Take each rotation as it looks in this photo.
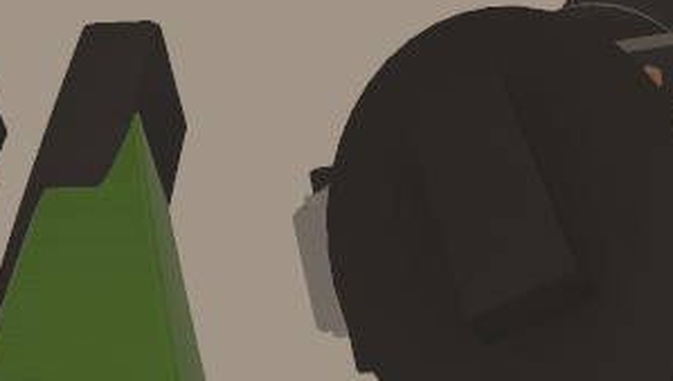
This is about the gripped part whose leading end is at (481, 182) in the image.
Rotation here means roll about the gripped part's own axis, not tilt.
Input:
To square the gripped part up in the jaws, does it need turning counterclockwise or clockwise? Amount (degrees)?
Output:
15 degrees clockwise
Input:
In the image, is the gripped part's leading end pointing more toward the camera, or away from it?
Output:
Toward
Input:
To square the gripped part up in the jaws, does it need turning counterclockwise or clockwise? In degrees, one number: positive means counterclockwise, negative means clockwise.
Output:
-15
